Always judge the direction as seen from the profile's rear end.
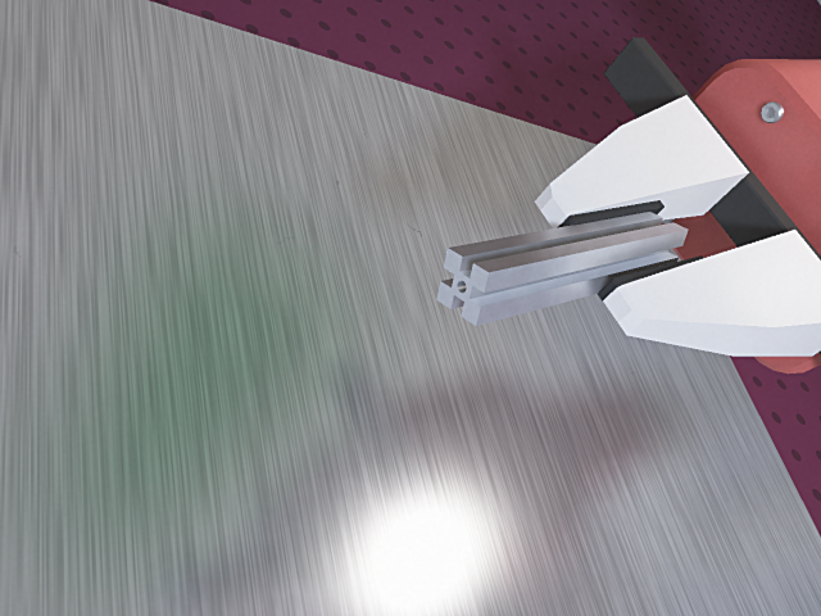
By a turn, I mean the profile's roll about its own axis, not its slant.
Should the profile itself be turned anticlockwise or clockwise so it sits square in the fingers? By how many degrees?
anticlockwise, 28°
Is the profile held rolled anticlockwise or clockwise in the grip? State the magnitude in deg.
clockwise, 28°
